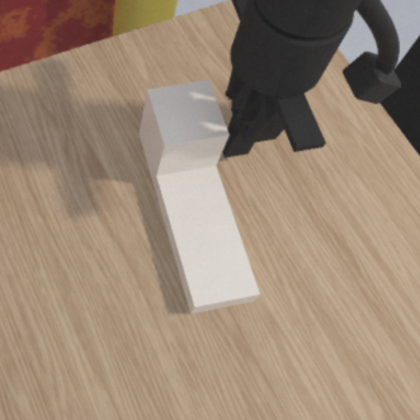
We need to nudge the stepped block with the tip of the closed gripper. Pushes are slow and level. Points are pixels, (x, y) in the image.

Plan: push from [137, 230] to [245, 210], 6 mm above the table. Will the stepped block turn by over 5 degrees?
Yes
